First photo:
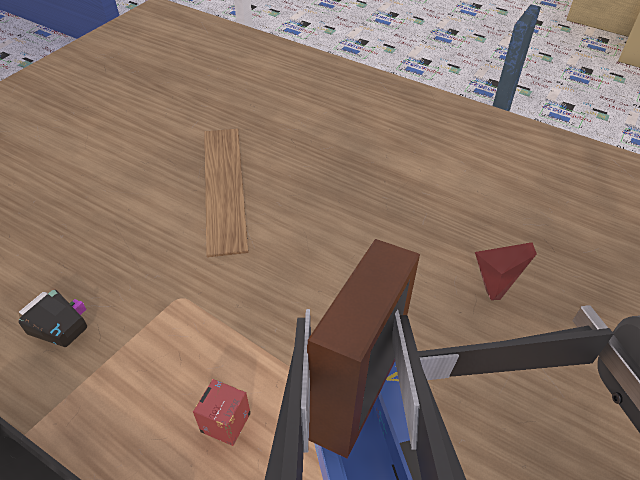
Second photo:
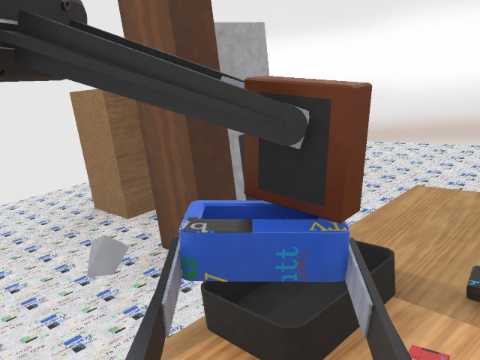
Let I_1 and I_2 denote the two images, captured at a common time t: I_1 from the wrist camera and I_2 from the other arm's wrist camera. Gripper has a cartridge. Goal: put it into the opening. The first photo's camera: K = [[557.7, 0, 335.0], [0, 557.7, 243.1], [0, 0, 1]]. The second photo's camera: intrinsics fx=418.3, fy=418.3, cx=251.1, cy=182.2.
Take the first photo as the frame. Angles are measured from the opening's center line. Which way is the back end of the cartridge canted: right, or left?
It's canted right.
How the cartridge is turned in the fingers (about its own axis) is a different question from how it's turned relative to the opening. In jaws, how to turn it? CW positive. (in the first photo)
-27°
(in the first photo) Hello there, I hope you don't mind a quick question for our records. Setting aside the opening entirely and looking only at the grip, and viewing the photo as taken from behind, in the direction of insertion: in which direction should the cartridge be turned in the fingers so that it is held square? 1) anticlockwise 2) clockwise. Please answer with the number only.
1
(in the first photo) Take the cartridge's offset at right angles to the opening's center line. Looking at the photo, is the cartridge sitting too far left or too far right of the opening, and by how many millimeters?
Too far left, 4 mm
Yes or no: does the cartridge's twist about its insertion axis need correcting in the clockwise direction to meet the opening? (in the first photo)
No
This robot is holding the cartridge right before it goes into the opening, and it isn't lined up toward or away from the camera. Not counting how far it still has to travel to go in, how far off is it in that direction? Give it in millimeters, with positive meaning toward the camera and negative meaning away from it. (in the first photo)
-14 mm
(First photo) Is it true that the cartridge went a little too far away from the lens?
Yes
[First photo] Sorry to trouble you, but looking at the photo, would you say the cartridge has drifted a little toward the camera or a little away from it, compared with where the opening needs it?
away
